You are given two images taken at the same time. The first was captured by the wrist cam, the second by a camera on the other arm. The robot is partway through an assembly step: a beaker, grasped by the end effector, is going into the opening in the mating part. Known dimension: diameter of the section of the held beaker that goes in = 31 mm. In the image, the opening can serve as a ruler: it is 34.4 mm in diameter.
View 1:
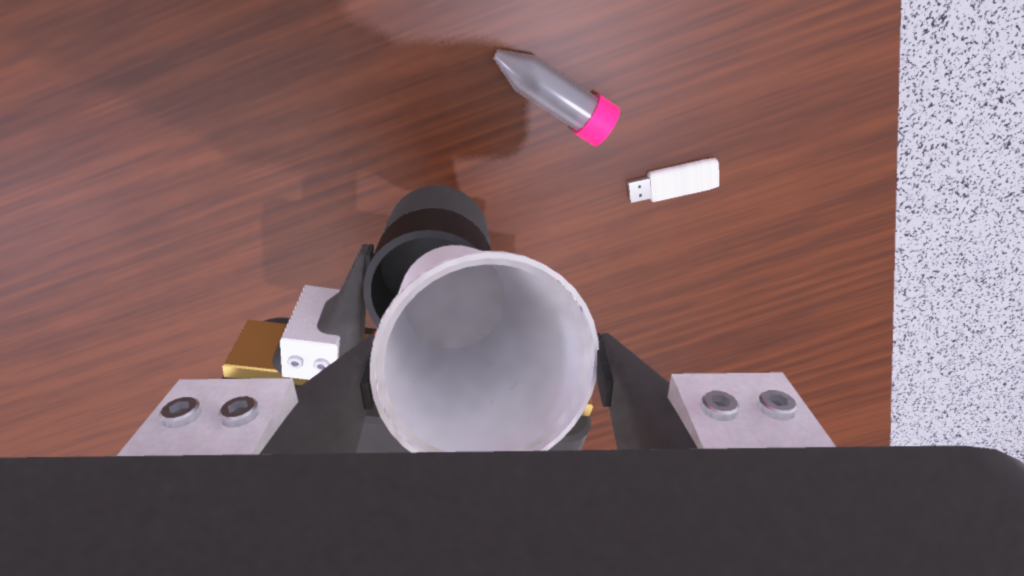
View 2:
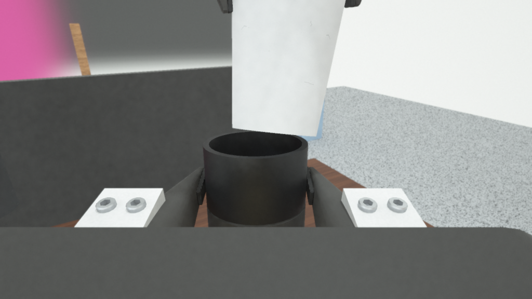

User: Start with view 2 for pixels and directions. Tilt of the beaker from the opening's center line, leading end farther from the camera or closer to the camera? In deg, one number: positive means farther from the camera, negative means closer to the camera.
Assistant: -11.8
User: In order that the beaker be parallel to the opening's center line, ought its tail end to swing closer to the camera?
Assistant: yes
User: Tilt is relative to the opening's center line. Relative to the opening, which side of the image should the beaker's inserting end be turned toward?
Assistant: Right
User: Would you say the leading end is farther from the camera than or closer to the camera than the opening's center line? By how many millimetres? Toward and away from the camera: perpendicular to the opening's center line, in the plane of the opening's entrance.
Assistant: 1.0 mm farther
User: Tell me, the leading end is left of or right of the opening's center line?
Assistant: right
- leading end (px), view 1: [454, 298]
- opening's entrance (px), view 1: [430, 293]
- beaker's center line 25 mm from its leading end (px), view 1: [466, 323]
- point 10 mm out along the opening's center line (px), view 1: [429, 308]
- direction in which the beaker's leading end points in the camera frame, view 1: [-0.22, -0.22, 0.95]
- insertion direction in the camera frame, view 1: [-0.08, -0.40, 0.91]
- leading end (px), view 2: [274, 131]
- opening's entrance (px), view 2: [255, 142]
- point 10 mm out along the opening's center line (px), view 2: [255, 115]
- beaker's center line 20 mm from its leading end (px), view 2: [279, 77]
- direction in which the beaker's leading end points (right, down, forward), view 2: [-0.10, 0.99, 0.09]
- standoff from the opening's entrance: 3.7 mm
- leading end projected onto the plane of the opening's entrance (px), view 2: [274, 141]
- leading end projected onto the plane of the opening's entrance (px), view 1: [454, 293]
